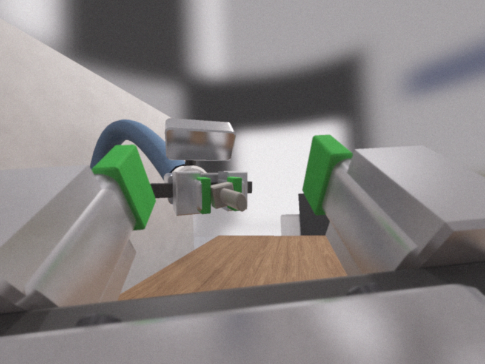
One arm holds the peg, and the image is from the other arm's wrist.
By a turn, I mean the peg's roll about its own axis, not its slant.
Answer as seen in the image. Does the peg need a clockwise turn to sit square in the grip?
Yes
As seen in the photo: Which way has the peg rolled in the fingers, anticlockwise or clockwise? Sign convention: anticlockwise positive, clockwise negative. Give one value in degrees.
10.9
